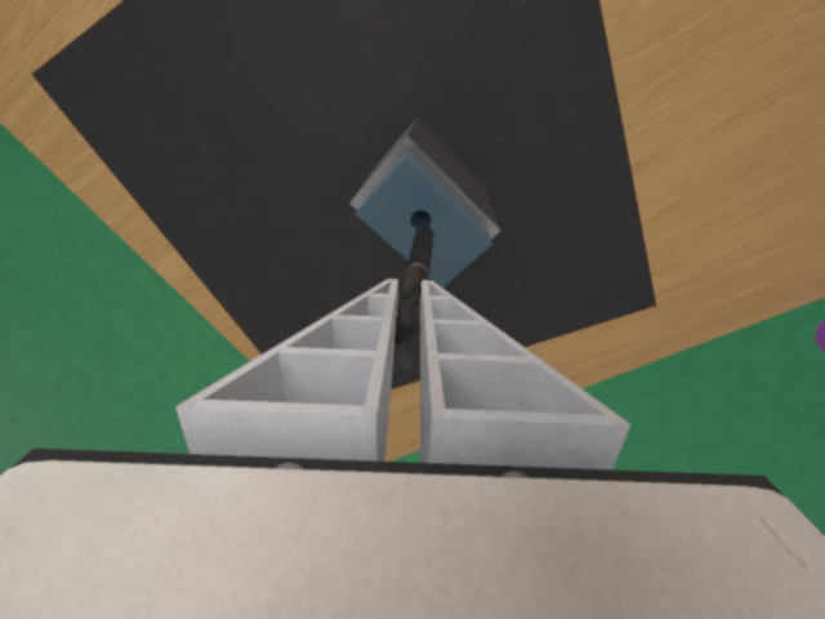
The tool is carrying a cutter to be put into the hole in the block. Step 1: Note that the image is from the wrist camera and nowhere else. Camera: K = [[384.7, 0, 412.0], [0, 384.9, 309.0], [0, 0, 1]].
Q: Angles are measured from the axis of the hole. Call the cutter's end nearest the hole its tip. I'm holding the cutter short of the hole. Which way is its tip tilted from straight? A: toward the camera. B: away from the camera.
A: A
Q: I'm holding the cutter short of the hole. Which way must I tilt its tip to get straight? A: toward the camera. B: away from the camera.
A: B
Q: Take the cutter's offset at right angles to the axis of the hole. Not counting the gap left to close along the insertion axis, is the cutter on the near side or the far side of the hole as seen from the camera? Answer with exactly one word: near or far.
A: near
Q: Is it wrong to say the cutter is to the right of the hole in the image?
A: No
